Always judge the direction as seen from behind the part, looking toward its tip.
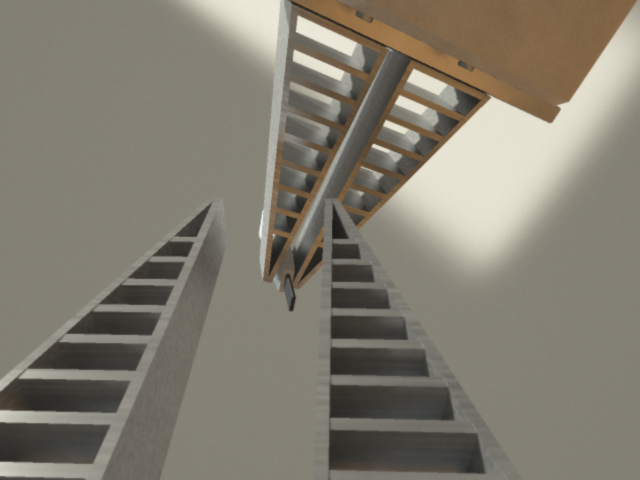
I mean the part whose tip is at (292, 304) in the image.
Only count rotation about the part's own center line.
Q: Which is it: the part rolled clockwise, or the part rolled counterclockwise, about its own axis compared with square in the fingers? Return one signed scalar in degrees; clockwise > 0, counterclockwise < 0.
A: +13

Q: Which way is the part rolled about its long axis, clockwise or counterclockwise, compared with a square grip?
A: clockwise
